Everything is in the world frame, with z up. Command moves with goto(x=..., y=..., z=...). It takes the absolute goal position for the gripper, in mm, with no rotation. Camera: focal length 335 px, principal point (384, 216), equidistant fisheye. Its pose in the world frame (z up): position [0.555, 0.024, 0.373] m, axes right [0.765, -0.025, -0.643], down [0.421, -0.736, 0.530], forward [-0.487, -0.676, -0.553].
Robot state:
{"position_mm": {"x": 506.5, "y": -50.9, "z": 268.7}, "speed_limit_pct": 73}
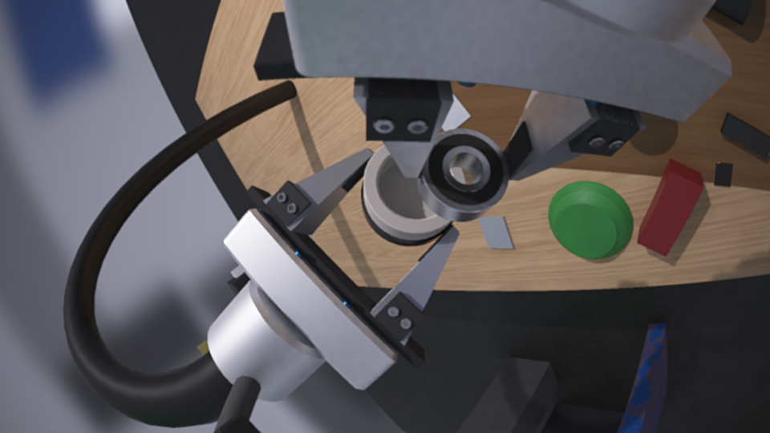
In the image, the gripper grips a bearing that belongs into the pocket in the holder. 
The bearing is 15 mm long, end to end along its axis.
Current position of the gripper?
{"x": 506.5, "y": -50.9, "z": 268.7}

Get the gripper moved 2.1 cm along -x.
goto(x=485.5, y=-50.9, z=268.7)

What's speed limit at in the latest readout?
73%
